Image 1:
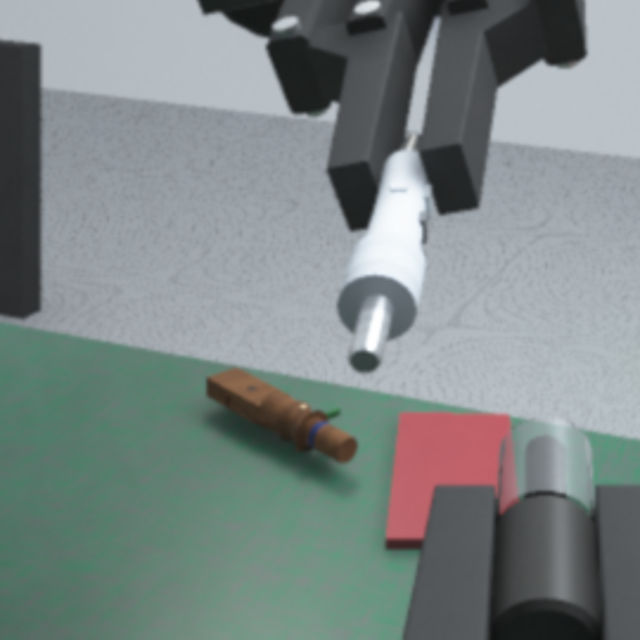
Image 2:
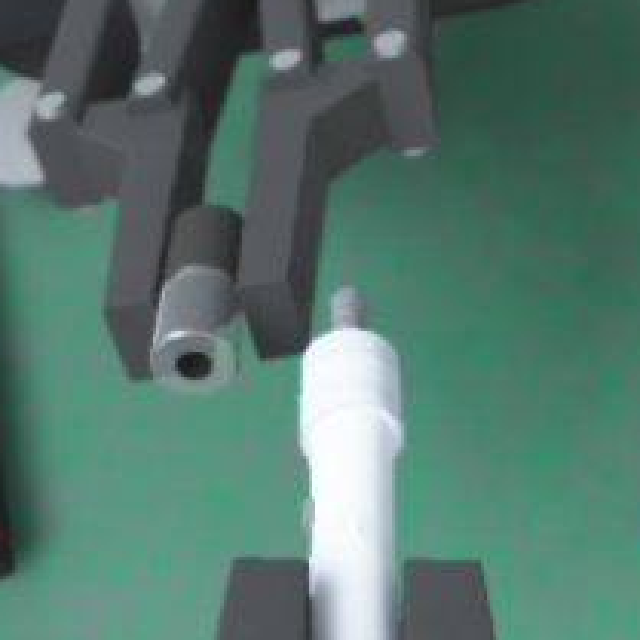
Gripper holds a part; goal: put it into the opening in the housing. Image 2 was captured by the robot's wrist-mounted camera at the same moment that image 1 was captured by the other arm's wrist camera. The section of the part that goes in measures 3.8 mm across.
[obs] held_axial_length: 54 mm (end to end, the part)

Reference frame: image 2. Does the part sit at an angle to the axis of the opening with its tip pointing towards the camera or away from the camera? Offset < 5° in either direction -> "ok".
ok
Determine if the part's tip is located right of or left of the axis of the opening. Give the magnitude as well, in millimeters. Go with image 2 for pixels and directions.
16 mm right
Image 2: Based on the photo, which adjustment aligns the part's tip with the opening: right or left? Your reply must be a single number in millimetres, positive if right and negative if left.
-16
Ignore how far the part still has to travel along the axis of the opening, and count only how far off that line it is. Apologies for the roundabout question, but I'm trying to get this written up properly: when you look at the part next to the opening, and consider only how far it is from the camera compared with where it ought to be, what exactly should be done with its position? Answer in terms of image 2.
Move it farther from the camera
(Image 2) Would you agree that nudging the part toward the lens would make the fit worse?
Yes
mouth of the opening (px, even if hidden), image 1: (545, 450)
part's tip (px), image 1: (364, 361)
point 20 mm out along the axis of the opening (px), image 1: (545, 338)
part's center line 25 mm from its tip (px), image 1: (393, 241)
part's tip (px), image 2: (349, 298)
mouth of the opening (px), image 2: (194, 365)
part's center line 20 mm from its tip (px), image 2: (352, 442)
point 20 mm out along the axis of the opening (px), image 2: (174, 508)
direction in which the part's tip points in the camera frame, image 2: [-0.01, -0.51, 0.86]
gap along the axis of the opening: 4 mm
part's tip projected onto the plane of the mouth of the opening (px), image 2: (349, 276)
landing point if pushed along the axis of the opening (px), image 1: (358, 383)
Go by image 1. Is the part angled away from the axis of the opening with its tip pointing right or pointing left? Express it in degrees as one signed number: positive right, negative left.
1
